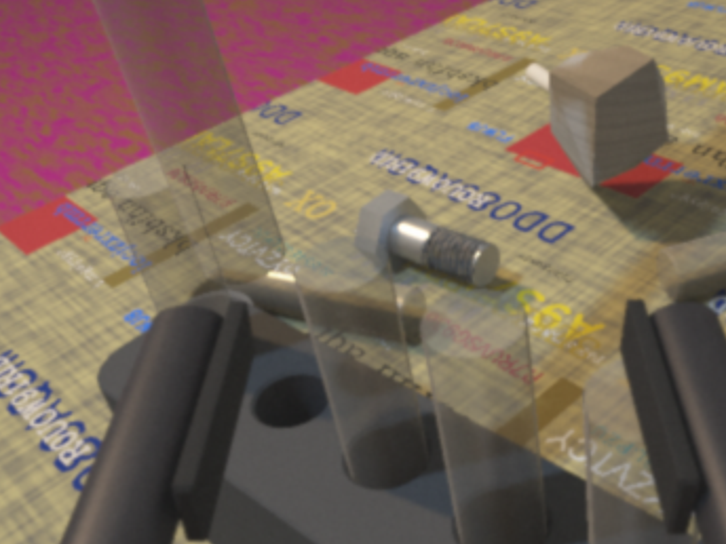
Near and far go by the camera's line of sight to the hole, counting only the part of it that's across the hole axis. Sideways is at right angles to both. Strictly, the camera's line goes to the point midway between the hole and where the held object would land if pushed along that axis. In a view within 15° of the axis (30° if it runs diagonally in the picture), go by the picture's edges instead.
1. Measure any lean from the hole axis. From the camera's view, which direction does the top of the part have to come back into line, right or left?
Right
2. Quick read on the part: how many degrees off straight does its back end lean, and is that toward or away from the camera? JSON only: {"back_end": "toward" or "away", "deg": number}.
{"back_end": "away", "deg": 2}
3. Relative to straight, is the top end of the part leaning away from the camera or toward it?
It leans 2 degrees away from the camera.
